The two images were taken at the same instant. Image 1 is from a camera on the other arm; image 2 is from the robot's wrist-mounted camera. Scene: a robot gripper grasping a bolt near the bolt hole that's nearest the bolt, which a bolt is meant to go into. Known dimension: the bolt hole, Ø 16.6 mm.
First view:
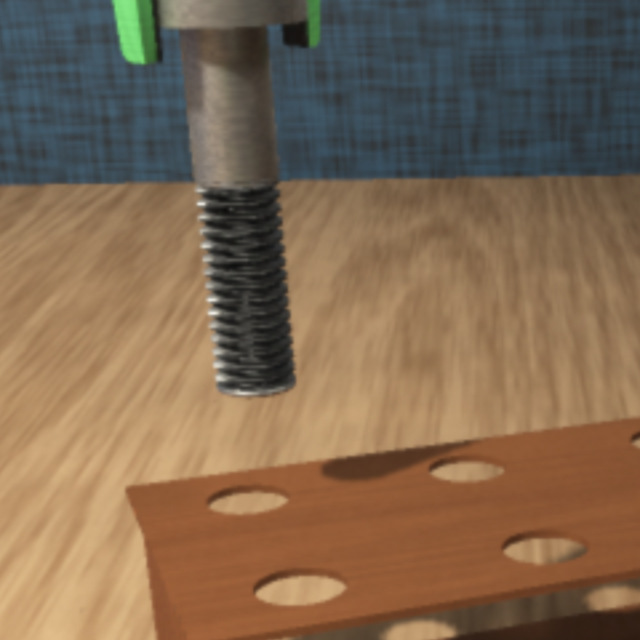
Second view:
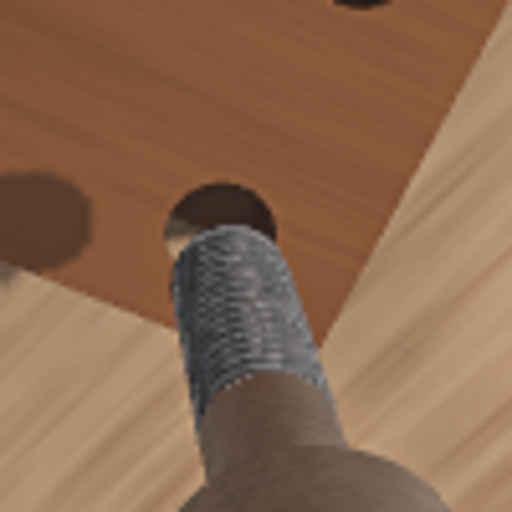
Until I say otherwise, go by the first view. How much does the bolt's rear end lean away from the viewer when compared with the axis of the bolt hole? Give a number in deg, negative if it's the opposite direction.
0

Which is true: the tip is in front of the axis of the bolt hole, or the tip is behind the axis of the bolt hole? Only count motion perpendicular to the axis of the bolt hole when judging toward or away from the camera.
in front
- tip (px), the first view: (256, 386)
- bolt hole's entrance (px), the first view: (248, 498)
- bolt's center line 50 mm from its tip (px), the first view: (232, 123)
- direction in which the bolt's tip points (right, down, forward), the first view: [0.01, 0.91, 0.41]
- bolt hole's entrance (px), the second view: (220, 234)
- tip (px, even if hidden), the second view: (228, 277)
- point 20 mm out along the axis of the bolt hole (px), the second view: (236, 293)
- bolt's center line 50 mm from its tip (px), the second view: (282, 483)
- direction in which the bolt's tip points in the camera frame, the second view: [-0.01, -0.30, 0.96]
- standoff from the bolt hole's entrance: 24.1 mm
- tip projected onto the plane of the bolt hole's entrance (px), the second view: (210, 207)
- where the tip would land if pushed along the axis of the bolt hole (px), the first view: (267, 502)
